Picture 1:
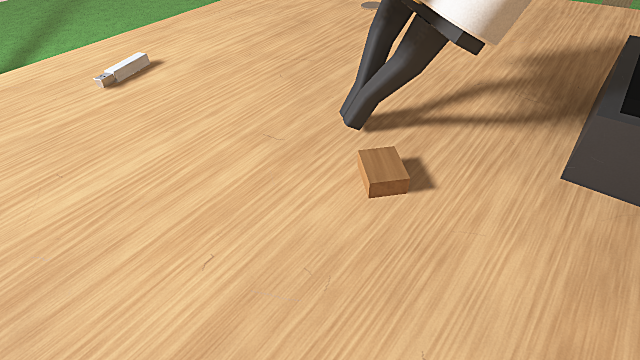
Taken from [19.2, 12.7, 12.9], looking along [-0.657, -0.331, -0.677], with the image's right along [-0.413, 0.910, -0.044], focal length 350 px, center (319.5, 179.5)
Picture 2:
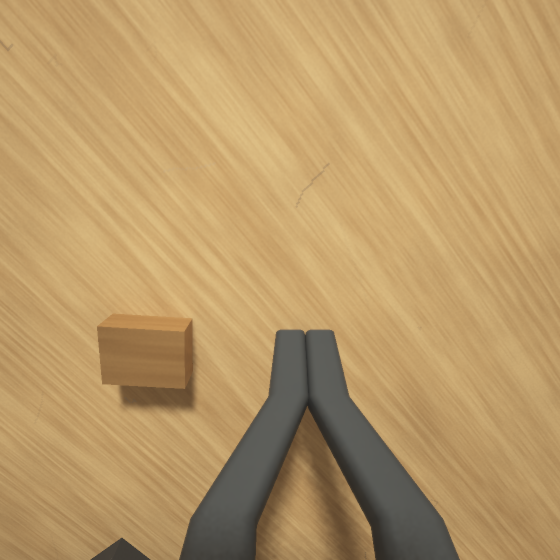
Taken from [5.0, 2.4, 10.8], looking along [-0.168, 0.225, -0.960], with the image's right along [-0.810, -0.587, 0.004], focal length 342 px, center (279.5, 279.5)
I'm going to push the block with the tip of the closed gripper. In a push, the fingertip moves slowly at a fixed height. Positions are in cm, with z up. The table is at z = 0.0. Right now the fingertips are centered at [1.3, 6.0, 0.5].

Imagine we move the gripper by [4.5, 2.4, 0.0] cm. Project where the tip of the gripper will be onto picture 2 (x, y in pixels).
[149, 320]

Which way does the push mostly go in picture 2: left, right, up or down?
left

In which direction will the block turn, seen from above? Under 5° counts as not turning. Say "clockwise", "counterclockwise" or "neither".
counterclockwise
